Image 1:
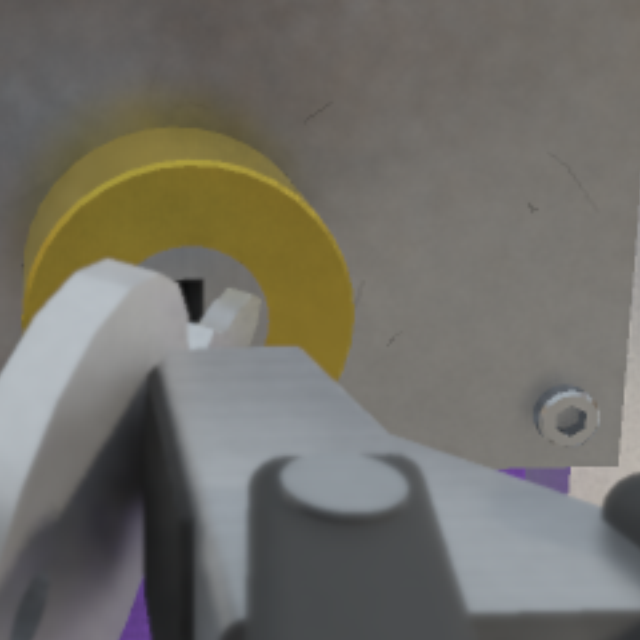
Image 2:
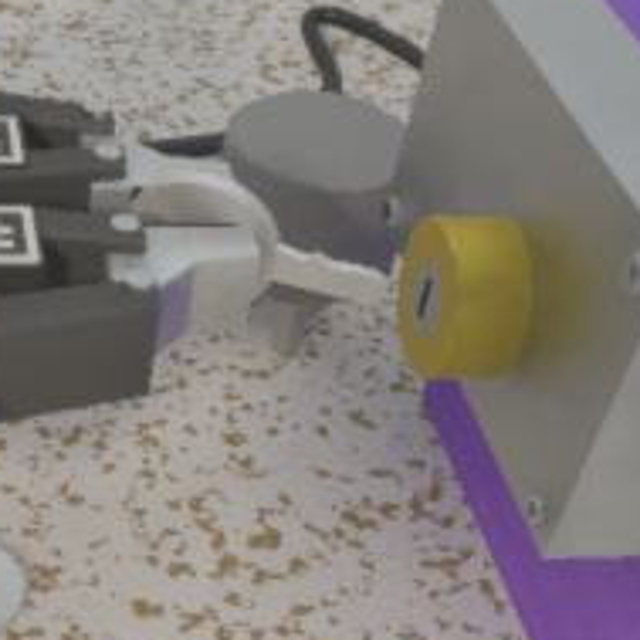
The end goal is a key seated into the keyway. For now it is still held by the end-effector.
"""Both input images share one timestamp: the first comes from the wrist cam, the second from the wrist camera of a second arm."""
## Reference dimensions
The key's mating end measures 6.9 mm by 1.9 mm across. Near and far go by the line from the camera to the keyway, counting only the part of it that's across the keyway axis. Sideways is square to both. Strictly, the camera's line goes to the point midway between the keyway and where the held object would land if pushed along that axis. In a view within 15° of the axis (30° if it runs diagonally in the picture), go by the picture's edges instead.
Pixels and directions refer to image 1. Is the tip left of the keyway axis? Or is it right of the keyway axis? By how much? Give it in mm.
4.5 mm right
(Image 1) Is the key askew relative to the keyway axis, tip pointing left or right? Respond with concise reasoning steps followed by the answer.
Tip at (246,308)
30 mm back along its center line: (85,502)
If it were straight, that would be at (349,521)
The difference has a component of 239.2 px left
At about 19.67 px/mm, that's 239.2 / 19.67 = 12.2 mm
Its back end leans asin(12.2 / 30) = 24° that way, so its tip points right
So: right
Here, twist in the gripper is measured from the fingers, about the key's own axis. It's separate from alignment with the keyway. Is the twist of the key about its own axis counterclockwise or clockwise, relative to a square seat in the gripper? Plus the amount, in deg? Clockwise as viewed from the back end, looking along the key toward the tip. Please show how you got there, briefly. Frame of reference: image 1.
Across its tip, its midline runs from (234,305) to (259,312)
Square in the fingers, that would run from (234,307) to (259,310)
So it's rolled about 8° clockwise
So: 8 degrees clockwise
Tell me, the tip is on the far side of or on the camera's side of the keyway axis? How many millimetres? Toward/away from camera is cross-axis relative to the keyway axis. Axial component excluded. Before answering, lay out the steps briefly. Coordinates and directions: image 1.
Image 1: tip at (246,308), keyway at (188,322)
Image 2: tip at (388,289), keyway at (424,298)
Let g be the gap along the axis, d the offset away from image 1's camera, and s the offset to the right in image 1
s ≈ 4.5 mm
In image 1 it looks 0.3 mm out along the axis: 0.38 g + 0.93 d - 0.06 s = 0.3
In image 2 it looks 5.8 mm out along the axis: 0.93 g + 0.09 d - 0.36 s = 5.8
Solving: g = 8.2 mm, d = -2.8 mm
So: 2.8 mm to the camera's side
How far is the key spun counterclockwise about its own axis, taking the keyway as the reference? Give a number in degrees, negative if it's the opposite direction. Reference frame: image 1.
-9
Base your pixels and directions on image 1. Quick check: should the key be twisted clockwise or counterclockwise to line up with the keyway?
counterclockwise
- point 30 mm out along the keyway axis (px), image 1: (253,513)
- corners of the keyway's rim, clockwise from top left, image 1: (173,279), (203,278), (203,365), (173,366)
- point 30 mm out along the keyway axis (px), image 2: (250,298)
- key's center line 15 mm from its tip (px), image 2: (299,266)
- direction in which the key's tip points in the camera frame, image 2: [0.94, 0.28, -0.18]
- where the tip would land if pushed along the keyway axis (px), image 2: (436,289)
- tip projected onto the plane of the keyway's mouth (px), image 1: (229,272)
